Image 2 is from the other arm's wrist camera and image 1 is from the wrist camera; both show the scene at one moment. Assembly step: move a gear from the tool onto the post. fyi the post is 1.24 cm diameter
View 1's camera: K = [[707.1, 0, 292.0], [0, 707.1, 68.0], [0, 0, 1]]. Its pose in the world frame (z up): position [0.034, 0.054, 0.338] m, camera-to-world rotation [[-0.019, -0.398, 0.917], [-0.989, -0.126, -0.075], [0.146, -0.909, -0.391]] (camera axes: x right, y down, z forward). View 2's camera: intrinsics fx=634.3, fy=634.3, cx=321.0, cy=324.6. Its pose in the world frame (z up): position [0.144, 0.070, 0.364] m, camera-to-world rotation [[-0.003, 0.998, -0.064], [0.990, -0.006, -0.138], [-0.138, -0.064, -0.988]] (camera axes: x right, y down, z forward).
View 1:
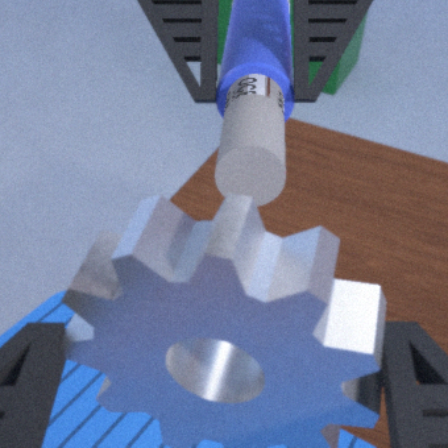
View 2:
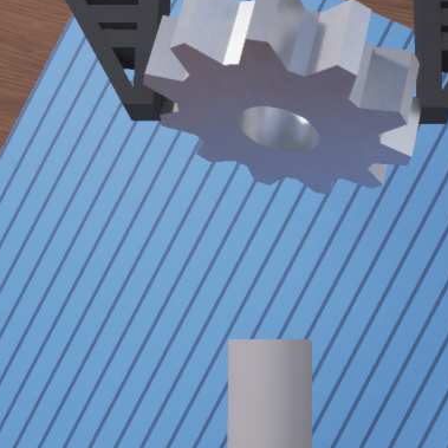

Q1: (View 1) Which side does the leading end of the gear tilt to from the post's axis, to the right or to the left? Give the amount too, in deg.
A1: 11° right
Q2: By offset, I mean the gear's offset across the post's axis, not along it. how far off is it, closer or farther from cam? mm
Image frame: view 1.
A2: farther, 1.3 mm
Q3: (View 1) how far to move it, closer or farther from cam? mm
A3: closer, 1.3 mm
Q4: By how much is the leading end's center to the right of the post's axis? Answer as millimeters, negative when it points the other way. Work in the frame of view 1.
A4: -1.0
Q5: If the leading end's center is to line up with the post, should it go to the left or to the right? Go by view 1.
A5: Right
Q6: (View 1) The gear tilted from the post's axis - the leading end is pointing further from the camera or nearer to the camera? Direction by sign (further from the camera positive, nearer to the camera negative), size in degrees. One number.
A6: -11
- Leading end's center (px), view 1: [235, 307]
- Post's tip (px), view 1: [250, 176]
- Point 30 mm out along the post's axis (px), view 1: [243, 290]
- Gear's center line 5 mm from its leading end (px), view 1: [225, 339]
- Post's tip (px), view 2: [270, 339]
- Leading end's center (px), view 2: [278, 130]
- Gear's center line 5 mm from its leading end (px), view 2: [285, 102]
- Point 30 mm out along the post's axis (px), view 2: [271, 140]
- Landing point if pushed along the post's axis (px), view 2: [278, 339]
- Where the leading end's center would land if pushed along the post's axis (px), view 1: [244, 182]
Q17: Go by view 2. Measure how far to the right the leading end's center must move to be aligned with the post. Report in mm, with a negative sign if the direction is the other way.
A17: -1.1
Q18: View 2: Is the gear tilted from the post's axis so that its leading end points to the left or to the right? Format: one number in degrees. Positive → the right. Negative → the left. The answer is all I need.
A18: -13
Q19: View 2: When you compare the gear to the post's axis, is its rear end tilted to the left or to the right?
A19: Right
